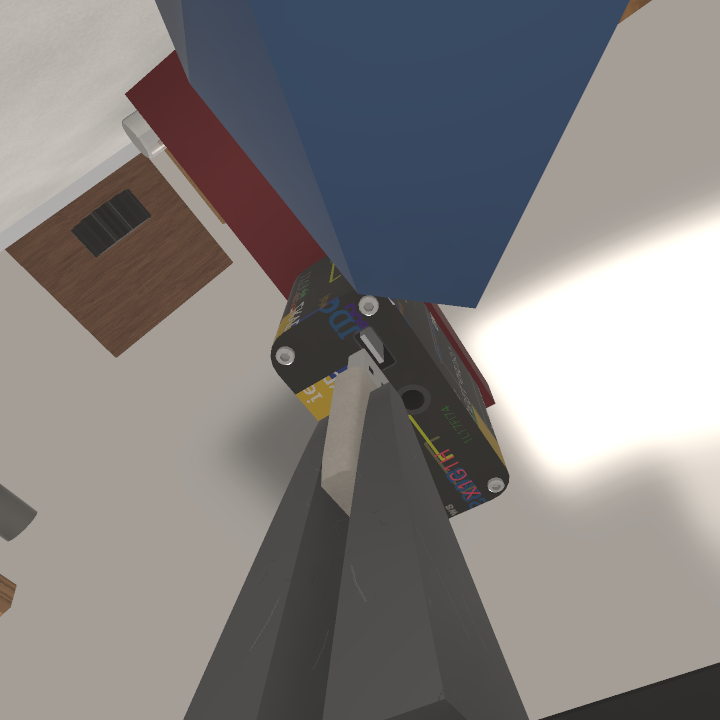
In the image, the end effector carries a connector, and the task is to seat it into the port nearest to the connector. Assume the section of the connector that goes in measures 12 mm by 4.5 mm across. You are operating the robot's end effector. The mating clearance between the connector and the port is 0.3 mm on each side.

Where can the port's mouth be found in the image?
(375, 349)

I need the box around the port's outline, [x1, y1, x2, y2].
[353, 326, 396, 371]

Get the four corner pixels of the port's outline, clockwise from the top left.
(353, 335), (370, 326), (396, 361), (379, 371)

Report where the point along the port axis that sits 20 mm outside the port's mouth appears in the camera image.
(376, 391)

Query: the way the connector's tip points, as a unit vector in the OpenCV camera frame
[0.05, -0.51, 0.86]

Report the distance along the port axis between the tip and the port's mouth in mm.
11.6 mm

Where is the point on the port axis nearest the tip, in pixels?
(375, 371)

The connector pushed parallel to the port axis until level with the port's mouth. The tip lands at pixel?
(369, 347)

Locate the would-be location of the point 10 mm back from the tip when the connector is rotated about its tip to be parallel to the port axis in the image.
(370, 393)

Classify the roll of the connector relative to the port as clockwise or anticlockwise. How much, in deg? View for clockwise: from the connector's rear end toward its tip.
0°

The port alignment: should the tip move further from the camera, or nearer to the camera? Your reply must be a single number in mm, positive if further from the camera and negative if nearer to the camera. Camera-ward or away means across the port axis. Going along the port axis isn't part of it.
0.5

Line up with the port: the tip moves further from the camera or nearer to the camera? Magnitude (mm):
Further, 0.5 mm

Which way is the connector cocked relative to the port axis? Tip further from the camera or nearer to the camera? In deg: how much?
Nearer, 1°

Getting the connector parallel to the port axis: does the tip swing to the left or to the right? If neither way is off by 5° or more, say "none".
none

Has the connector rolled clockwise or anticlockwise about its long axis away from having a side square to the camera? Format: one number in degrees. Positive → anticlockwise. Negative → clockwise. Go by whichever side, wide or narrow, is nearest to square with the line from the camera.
36
